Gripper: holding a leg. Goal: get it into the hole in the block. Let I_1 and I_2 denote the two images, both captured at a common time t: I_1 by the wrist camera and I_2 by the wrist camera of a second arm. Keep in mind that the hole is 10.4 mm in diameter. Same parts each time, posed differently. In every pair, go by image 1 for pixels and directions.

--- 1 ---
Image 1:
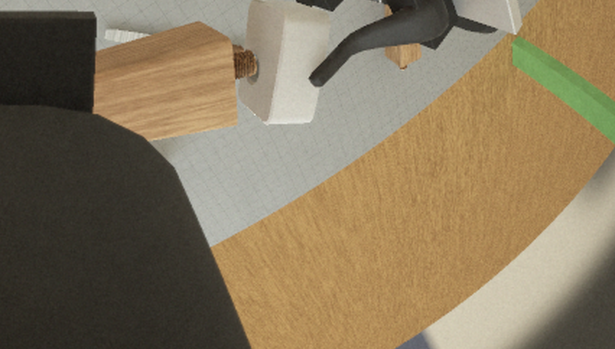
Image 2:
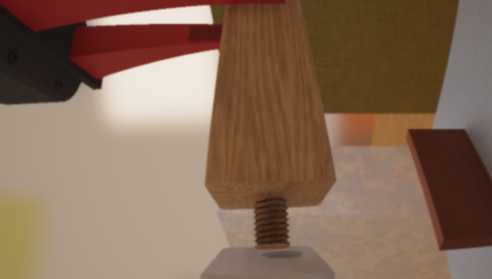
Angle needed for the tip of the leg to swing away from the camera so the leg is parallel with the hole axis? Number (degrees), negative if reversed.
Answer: 3.1
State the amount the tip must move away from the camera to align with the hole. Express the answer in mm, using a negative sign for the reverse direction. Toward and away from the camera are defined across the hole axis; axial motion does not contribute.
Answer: 4.1
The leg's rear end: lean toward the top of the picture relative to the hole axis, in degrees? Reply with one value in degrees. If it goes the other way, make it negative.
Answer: -13.2
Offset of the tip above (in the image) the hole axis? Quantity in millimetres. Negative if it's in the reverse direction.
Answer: 2.5
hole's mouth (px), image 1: (252, 68)

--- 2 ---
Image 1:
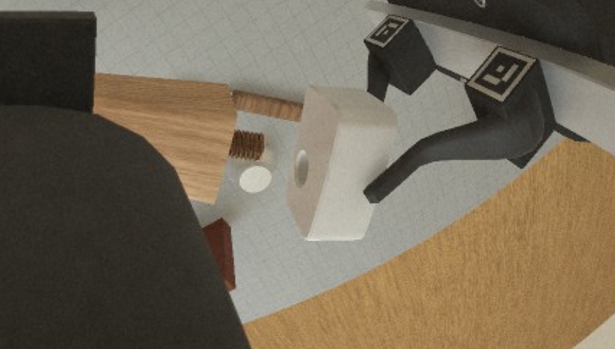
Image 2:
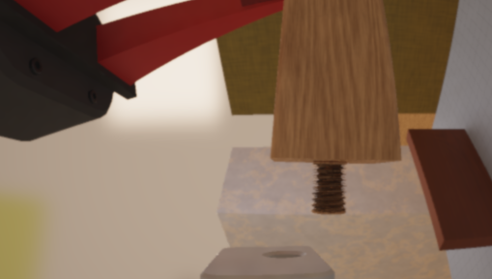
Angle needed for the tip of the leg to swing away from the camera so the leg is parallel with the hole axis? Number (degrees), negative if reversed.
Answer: 0.8
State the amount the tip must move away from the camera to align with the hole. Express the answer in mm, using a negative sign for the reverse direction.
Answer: -10.8
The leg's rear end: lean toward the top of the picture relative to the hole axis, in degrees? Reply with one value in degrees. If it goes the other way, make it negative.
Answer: 5.1
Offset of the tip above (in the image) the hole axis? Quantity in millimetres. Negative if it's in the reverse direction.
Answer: 6.5
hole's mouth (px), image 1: (301, 169)

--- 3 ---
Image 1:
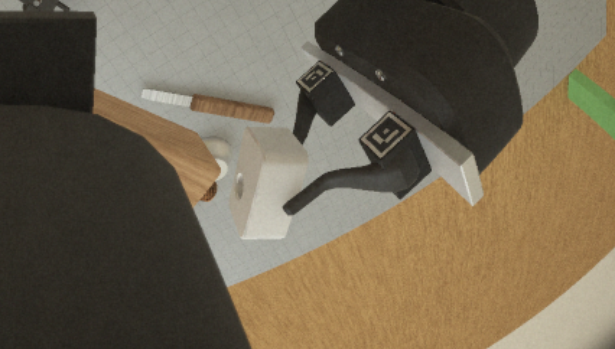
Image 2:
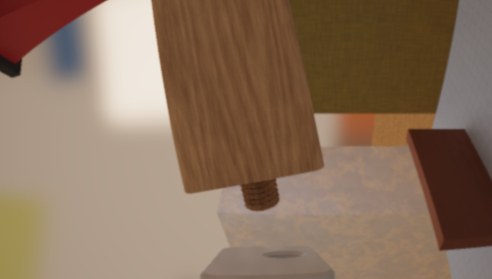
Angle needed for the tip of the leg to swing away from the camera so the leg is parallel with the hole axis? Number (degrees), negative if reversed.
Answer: -24.5
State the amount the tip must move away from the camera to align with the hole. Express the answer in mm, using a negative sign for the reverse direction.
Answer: 5.2
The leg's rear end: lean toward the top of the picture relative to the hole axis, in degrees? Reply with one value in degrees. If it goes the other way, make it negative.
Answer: 18.5
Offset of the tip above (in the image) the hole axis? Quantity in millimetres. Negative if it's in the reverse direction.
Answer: -2.3
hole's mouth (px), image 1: (239, 186)

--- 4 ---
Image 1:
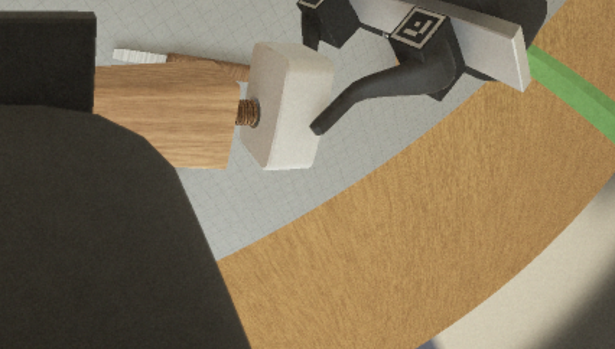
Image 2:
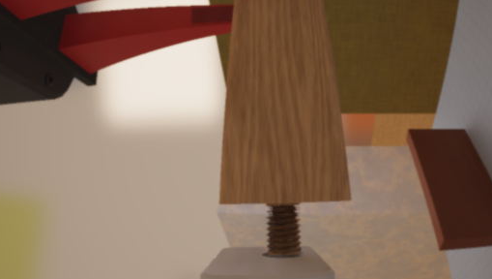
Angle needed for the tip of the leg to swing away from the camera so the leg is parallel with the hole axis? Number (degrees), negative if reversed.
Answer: 0.0
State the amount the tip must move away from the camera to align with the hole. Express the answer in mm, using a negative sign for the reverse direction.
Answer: 0.0
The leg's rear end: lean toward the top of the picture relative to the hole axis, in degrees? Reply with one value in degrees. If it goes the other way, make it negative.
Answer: 0.0
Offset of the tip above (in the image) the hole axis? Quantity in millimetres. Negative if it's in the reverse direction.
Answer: 0.0
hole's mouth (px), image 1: (253, 112)

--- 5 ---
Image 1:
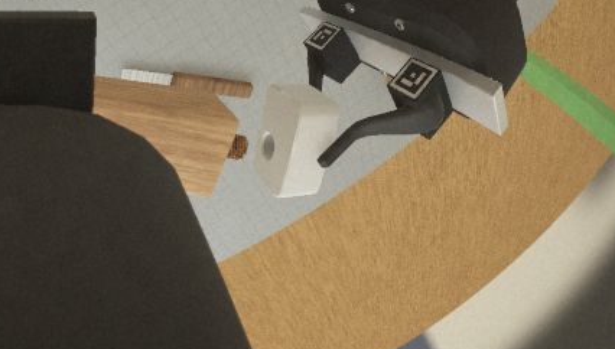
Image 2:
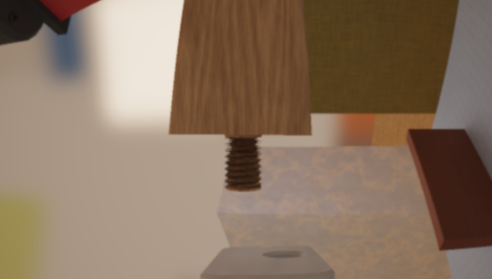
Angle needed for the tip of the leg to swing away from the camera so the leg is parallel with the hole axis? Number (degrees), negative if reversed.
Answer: -3.9
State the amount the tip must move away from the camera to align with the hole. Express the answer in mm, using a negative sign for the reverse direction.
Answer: 12.0
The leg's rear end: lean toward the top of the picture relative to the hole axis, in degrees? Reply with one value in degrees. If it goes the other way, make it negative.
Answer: 10.5
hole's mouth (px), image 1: (267, 146)
